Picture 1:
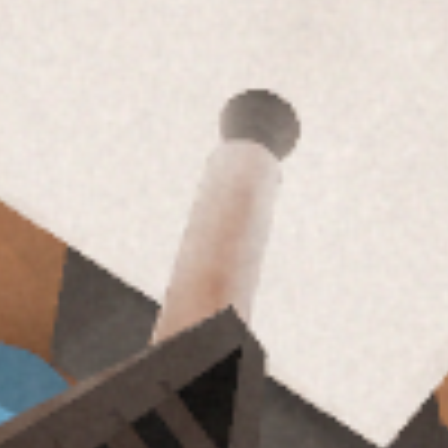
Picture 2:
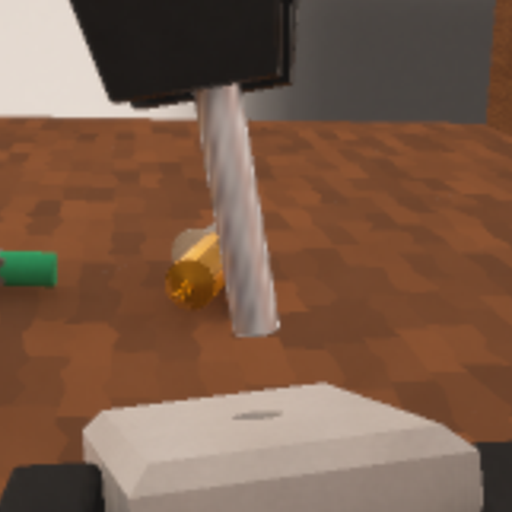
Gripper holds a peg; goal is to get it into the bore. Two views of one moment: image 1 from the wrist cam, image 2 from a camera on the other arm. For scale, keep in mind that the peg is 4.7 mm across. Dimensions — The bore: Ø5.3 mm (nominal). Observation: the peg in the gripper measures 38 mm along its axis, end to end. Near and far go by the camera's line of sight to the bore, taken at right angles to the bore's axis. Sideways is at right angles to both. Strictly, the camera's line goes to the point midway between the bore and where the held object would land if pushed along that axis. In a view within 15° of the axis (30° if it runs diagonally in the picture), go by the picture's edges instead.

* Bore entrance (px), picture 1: (259, 127)
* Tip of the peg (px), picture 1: (243, 171)
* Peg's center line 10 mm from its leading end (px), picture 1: (217, 270)
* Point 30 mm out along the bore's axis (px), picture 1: (160, 384)
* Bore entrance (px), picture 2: (257, 415)
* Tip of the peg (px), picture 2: (257, 332)
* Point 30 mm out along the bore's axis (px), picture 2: (227, 115)
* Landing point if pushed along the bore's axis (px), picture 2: (265, 414)
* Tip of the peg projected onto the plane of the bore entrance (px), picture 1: (264, 115)
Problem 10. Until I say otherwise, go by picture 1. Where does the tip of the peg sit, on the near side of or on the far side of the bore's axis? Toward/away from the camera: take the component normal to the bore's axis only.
Near side
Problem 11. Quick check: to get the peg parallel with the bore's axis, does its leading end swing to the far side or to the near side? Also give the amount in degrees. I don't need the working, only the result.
Far side, 6 degrees
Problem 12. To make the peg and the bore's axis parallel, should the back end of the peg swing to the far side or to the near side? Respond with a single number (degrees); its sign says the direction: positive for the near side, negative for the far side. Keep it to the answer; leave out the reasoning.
6
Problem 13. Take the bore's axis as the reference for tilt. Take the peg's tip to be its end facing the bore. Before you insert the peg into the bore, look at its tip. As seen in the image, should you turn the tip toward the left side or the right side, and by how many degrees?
The right side, 3 degrees
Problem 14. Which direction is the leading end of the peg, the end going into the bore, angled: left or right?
left
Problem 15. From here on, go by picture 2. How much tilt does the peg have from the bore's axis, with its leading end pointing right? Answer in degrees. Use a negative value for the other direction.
4
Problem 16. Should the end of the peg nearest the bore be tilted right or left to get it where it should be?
left
